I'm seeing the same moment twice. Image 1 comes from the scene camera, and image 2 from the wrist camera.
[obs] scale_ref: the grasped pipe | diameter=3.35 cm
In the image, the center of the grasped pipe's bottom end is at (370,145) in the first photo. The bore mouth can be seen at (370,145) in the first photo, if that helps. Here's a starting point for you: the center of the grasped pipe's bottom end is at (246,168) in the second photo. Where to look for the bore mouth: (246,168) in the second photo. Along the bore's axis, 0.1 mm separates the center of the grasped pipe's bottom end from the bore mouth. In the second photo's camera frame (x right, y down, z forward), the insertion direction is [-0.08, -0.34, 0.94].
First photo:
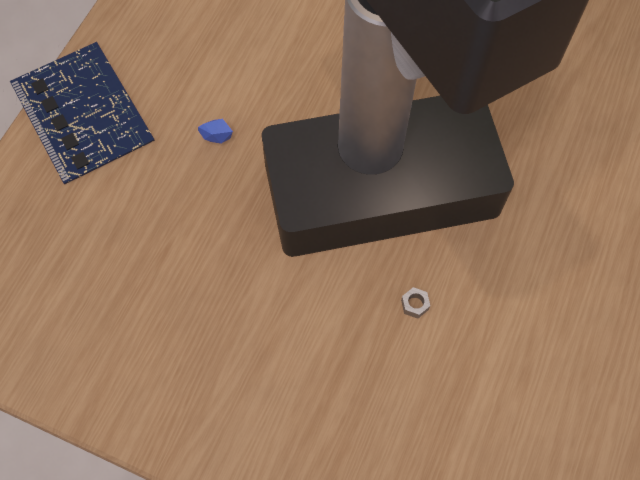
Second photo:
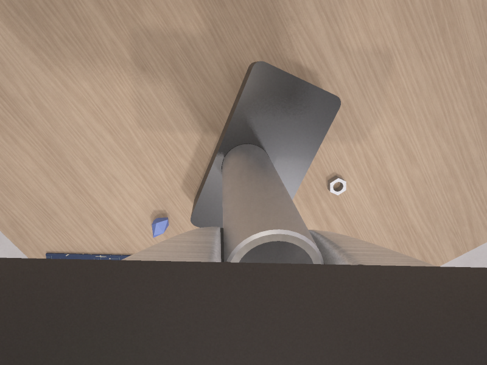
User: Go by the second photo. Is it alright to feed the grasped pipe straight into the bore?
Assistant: Yes. It's lined up and straight, so slide it straight in.
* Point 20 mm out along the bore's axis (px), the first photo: (373,124)
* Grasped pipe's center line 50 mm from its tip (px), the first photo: (377,90)
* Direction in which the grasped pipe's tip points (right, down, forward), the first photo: [0.00, 0.40, 0.92]
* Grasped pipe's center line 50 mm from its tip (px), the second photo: (254,196)
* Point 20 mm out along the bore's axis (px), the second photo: (249,177)
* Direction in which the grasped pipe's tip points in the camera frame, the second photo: [-0.08, -0.34, 0.94]
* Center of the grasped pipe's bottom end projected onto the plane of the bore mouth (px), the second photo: (246,168)
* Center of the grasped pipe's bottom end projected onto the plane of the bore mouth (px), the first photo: (370,145)
